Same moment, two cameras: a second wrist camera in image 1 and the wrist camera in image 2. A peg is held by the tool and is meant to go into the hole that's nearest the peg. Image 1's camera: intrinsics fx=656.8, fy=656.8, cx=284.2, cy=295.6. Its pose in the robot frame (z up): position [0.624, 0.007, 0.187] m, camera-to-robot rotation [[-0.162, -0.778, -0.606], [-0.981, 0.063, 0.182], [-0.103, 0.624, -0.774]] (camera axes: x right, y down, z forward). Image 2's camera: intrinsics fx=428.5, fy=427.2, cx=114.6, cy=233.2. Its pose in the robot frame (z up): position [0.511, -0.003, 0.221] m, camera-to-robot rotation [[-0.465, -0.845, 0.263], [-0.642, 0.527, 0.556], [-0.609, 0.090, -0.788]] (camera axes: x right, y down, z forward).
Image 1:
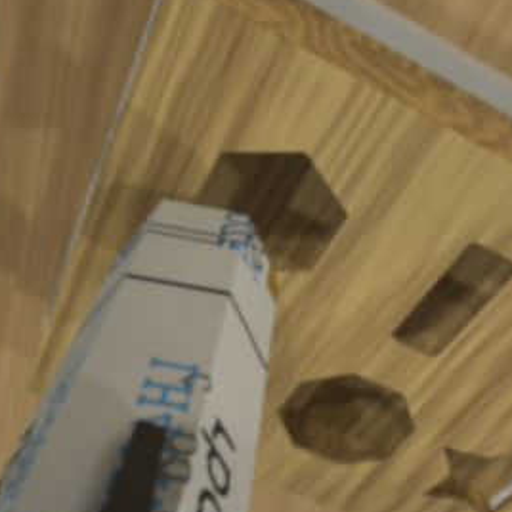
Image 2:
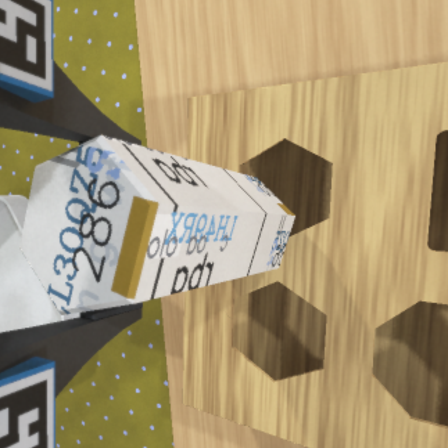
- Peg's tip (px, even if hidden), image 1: (199, 266)
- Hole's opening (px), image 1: (268, 215)
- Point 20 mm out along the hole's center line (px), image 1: (257, 261)
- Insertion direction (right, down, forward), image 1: [0.10, -0.62, 0.77]
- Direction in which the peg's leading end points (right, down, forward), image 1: [0.06, -0.57, 0.82]
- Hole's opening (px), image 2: (281, 190)
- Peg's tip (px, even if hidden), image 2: (243, 228)
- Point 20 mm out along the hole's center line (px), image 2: (265, 191)
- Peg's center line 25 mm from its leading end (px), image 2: (217, 228)
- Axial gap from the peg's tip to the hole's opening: 11.7 mm
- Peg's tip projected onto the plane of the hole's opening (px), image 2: (254, 226)
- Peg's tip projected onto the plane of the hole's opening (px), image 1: (208, 240)
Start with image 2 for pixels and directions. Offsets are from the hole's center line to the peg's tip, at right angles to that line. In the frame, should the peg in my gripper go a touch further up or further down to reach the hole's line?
up
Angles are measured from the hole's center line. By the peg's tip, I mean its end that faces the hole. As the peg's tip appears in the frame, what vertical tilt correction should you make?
Tip tilted up
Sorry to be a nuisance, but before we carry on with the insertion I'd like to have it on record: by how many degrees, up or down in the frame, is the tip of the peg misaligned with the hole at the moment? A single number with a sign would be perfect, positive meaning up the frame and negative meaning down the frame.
-5°
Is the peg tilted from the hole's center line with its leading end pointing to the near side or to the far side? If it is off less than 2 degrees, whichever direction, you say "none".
none
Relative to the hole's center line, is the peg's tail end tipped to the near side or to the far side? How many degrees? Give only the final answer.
Near side, 1 degree
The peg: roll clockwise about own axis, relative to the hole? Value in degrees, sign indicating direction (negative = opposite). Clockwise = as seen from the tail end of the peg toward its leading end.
+13
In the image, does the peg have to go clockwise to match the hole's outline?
No.
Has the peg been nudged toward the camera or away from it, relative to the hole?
Away from it
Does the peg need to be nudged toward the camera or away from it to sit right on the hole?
Toward it
